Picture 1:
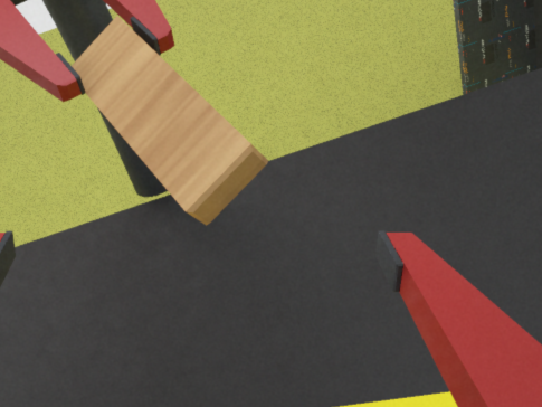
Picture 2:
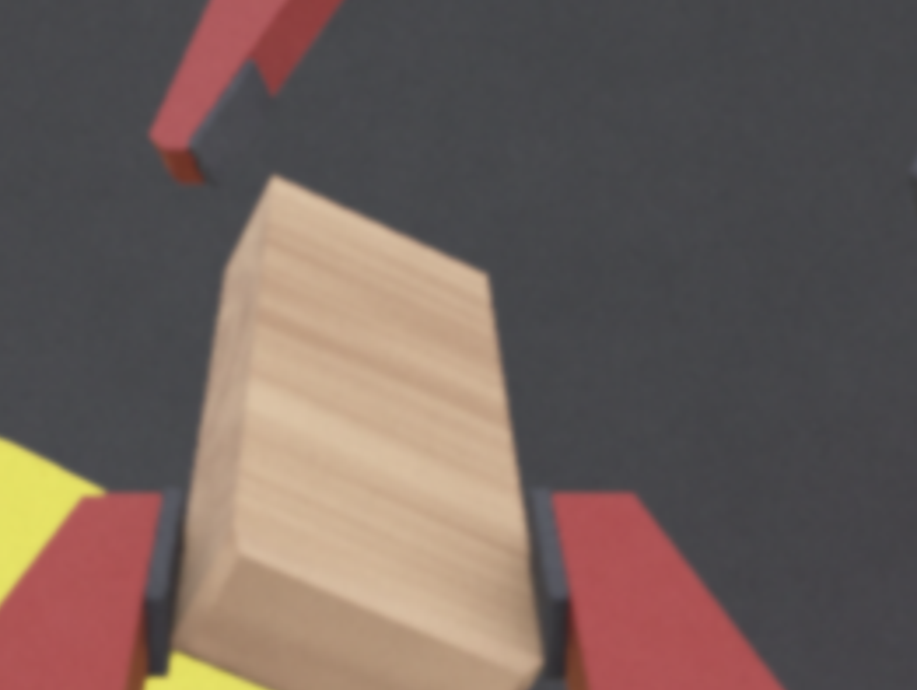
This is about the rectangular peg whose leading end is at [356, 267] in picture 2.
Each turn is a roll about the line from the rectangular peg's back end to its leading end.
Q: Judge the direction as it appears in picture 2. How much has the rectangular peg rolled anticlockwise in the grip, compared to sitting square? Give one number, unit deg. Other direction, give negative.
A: -26.4
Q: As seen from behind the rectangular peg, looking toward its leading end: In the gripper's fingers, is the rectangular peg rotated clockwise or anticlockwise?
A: Clockwise
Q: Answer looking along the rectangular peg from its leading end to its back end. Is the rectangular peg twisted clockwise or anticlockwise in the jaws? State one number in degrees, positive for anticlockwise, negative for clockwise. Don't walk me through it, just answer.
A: +26.4
